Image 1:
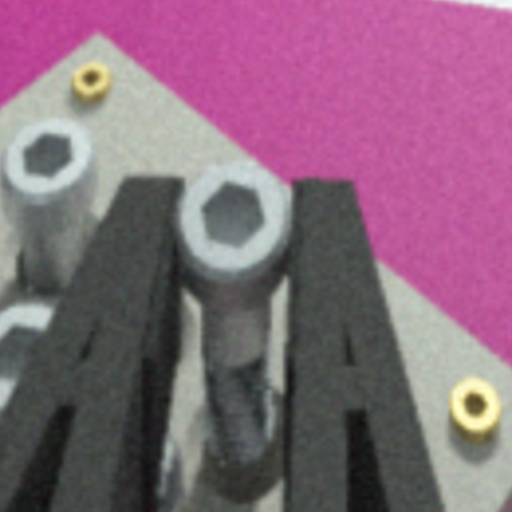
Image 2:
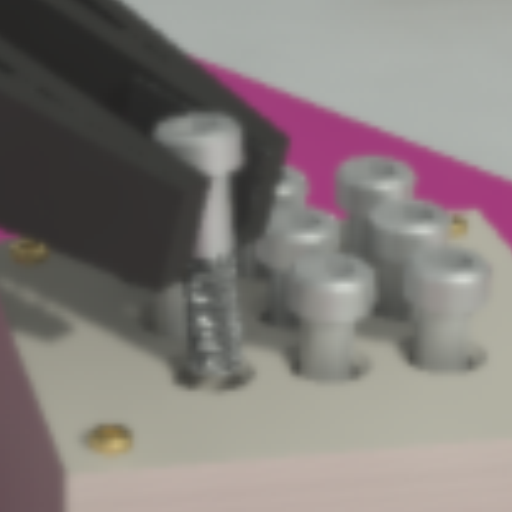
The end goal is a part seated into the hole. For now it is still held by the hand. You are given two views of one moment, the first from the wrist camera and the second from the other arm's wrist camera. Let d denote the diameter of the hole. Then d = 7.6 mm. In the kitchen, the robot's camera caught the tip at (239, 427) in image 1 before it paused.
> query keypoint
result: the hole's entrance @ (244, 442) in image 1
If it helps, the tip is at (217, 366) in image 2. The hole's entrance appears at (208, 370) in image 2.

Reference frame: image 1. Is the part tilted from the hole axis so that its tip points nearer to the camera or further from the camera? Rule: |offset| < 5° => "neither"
further
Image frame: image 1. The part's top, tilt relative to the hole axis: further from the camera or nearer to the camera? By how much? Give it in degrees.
nearer, 8°
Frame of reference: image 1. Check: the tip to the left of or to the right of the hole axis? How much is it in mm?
left, 0.4 mm
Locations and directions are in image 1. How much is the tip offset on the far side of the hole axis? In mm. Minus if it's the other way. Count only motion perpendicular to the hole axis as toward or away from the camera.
0.8
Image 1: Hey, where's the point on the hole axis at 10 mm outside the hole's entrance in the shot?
(242, 350)
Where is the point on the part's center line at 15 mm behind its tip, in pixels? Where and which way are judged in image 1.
(235, 315)
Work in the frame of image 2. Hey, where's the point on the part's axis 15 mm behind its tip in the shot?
(205, 236)
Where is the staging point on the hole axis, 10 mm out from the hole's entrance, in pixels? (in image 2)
(211, 286)
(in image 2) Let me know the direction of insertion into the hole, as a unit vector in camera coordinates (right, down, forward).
[-0.03, 0.93, 0.37]
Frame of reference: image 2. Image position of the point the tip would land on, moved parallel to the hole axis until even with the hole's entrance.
(216, 370)
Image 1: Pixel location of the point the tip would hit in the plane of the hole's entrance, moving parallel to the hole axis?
(239, 432)
